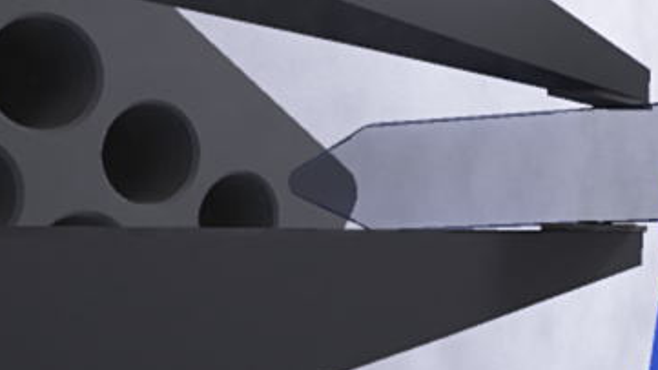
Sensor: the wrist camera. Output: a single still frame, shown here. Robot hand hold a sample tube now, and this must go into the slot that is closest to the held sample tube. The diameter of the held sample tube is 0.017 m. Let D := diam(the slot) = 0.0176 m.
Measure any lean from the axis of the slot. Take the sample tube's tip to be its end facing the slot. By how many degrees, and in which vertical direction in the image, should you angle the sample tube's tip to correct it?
5° up

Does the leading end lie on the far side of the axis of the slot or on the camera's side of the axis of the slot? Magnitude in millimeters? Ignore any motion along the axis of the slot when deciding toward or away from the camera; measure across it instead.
5.1 mm to the camera's side

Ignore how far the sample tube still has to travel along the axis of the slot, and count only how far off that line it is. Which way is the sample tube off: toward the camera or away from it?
Toward the camera, 5.1 mm.
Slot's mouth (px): [153, 154]
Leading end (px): [298, 182]
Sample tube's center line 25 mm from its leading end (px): [434, 174]
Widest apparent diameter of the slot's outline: 102 px
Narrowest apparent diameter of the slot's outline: 91 px
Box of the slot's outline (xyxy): [104, 103, 196, 204]
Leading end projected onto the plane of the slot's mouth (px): [124, 174]
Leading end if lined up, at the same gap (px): [323, 161]
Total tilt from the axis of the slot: 5°
